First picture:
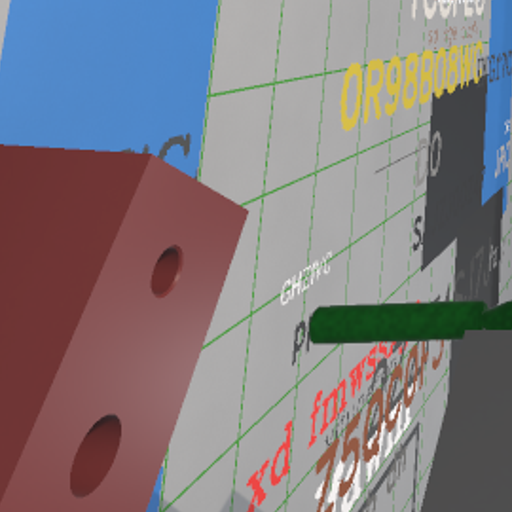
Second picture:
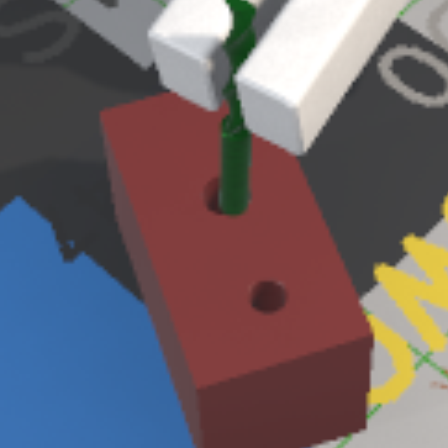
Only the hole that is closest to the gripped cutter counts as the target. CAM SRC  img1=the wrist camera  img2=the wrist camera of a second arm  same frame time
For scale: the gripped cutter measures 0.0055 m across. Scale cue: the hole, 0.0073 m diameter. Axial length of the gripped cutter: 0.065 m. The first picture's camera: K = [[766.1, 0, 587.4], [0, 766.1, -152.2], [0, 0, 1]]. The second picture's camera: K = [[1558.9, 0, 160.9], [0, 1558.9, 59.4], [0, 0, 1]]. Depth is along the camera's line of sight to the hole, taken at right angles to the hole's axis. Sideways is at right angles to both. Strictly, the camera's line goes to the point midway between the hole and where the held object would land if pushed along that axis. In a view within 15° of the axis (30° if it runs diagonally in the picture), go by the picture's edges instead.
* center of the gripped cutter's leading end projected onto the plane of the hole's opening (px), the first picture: x=167, y=311
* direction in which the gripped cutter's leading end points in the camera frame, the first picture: [-0.99, 0.09, 0.09]
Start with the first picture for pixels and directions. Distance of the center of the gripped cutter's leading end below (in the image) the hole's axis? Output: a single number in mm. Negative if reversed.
6
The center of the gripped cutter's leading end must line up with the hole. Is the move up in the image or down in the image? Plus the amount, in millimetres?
up, 6 mm
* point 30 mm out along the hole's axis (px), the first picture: x=329, y=285
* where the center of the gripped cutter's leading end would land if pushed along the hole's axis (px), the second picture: x=237, y=279
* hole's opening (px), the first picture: x=167, y=271
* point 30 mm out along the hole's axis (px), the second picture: x=265, y=213
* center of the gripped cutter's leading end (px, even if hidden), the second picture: x=234, y=204
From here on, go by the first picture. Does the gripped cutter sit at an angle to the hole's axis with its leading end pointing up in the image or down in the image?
down
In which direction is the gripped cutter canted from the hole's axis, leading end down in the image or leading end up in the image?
down
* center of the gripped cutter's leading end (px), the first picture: x=314, y=325
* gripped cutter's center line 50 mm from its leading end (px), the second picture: x=238, y=59
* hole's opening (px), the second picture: x=267, y=295
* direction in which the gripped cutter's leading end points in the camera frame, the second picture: [0.03, 0.54, 0.84]
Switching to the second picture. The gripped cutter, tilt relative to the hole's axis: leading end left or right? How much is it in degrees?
left, 2°
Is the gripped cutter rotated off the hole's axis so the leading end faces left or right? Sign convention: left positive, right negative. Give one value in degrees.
2
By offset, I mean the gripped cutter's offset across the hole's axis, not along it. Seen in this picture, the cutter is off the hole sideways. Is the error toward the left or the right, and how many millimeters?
Toward the left, 6 mm
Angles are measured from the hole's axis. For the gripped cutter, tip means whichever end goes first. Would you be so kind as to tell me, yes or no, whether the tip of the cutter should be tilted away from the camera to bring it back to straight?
No
